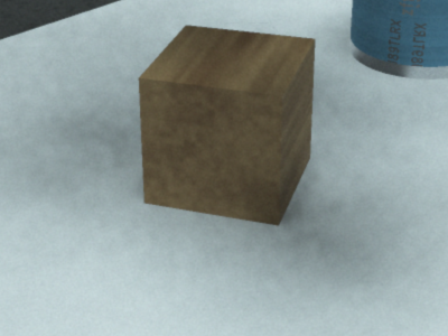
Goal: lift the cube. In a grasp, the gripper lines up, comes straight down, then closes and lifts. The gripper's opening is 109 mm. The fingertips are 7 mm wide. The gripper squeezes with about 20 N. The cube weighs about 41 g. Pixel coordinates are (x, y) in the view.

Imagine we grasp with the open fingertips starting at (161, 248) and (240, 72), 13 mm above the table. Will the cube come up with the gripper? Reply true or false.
true
